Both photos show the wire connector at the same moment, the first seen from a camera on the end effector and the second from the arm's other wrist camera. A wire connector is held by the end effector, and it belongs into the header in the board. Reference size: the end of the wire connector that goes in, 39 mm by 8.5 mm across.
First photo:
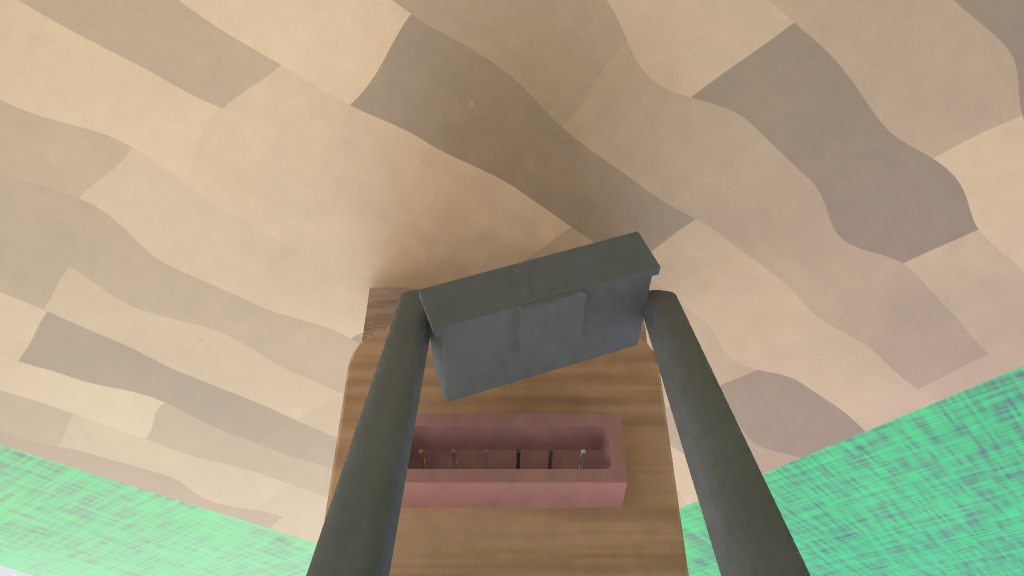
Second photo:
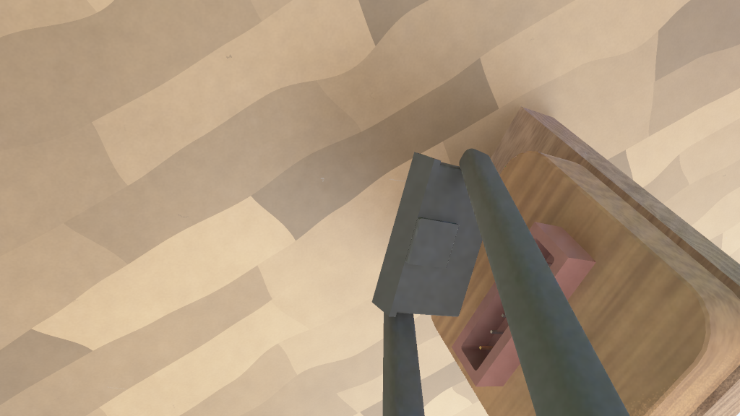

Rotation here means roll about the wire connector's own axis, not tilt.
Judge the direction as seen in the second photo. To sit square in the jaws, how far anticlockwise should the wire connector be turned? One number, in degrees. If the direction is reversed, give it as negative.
-20

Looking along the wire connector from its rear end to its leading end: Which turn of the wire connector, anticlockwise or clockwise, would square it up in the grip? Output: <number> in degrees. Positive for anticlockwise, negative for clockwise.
-20

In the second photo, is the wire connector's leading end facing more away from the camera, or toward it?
Away
